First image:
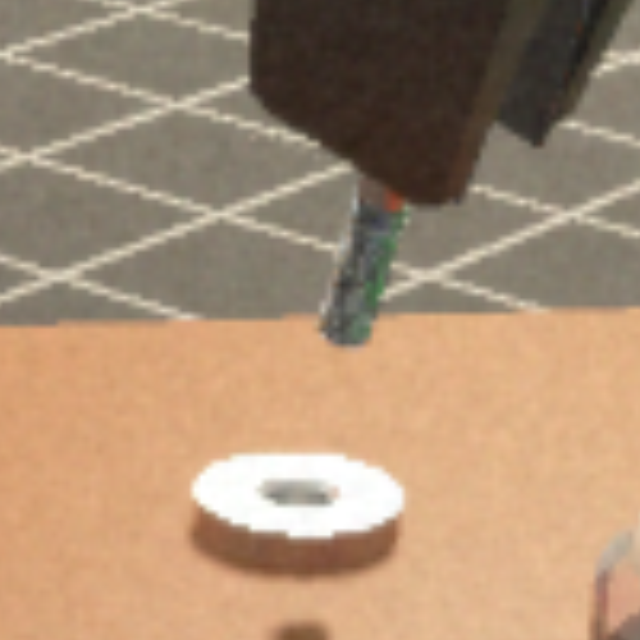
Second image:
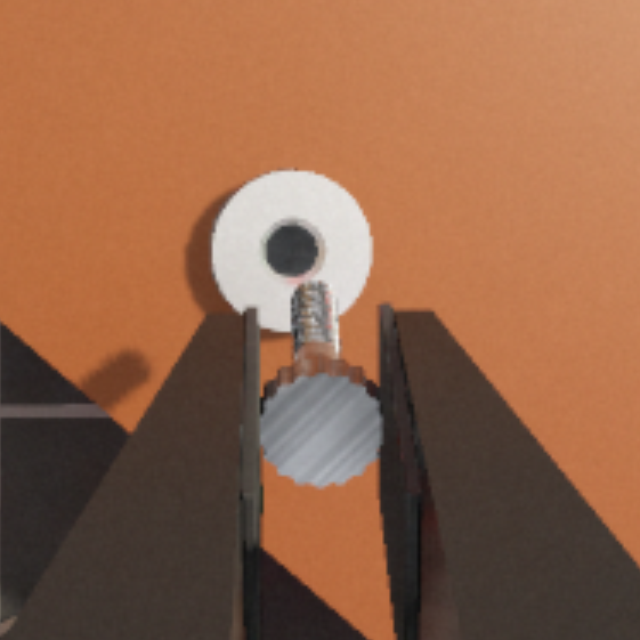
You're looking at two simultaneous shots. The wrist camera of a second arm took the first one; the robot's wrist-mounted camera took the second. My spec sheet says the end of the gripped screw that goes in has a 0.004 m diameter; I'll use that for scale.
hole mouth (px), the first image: (298, 492)
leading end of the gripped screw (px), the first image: (343, 333)
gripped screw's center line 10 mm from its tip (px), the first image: (376, 221)
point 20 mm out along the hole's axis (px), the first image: (312, 230)
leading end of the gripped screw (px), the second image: (313, 299)
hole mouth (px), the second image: (292, 251)
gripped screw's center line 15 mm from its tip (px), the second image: (318, 375)
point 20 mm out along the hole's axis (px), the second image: (332, 265)
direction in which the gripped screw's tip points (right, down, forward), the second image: [-0.02, -0.39, 0.92]
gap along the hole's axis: 13 mm
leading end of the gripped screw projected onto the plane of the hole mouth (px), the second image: (288, 287)
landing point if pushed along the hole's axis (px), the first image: (333, 506)
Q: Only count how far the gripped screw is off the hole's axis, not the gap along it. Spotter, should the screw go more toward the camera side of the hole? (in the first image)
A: No
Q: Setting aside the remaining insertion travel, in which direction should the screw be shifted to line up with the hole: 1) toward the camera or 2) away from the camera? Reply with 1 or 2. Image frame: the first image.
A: 2
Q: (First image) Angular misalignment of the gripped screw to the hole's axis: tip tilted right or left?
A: left
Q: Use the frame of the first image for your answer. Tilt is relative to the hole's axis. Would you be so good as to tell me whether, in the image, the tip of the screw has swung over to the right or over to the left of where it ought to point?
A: It has swung 10.5° over to the left.
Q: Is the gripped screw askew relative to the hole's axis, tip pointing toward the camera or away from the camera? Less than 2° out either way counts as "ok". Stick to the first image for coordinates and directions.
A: away
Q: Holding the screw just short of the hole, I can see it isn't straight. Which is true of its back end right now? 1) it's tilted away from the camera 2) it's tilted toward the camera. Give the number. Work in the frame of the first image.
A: 2
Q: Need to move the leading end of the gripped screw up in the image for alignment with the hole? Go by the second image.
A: yes
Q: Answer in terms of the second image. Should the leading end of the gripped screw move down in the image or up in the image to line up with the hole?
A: up
